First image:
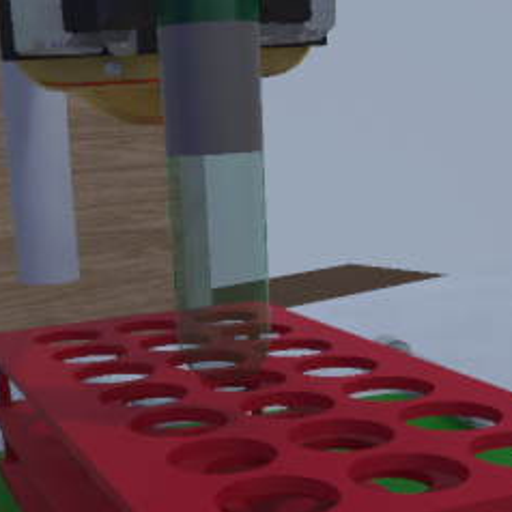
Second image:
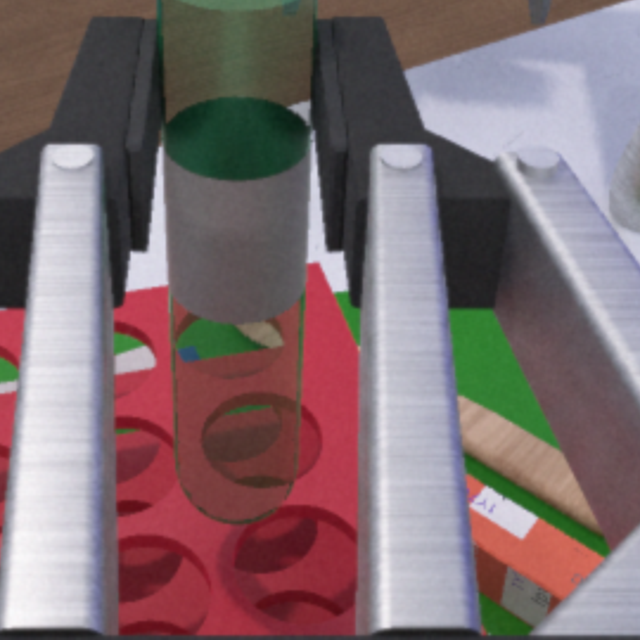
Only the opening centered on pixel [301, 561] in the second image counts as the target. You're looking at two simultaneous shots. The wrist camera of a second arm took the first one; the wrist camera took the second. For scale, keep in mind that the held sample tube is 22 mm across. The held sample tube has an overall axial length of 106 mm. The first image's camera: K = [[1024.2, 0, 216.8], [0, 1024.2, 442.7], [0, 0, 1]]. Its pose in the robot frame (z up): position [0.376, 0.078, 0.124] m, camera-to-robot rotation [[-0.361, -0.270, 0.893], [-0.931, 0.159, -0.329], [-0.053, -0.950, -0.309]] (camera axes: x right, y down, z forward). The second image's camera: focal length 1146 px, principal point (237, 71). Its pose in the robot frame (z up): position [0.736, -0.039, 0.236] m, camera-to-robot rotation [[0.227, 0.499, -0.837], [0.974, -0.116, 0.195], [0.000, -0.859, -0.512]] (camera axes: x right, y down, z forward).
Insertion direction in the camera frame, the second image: [0.00, 0.86, 0.51]
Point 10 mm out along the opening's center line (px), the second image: (302, 525)
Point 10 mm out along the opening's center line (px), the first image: (176, 382)
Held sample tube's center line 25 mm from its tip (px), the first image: (221, 277)
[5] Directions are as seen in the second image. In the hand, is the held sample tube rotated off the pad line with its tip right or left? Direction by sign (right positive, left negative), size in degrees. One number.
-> 0
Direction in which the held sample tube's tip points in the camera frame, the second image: [0.00, 0.86, 0.51]
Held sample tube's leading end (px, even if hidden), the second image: (237, 499)
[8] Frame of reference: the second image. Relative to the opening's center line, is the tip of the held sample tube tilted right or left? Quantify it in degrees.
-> 0°
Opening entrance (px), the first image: (178, 421)
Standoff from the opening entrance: 0.0105 m
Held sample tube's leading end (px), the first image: (226, 381)
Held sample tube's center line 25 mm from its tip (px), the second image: (236, 401)
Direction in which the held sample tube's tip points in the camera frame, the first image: [0.05, 0.95, 0.31]
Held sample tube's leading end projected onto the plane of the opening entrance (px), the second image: (237, 536)
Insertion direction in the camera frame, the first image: [0.05, 0.95, 0.31]
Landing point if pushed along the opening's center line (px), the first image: (228, 423)
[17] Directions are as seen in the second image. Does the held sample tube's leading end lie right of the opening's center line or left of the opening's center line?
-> Left
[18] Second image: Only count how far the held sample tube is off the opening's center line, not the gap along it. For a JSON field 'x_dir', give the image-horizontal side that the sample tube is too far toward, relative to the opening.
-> left
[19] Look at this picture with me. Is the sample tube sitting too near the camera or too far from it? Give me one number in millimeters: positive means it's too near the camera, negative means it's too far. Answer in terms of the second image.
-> -4.7 mm
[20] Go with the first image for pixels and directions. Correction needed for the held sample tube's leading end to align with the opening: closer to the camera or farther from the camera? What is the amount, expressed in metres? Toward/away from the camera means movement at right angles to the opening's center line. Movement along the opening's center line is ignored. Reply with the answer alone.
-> 0.0039 m farther
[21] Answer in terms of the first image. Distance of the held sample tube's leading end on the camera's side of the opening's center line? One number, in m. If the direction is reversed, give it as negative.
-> 0.0039
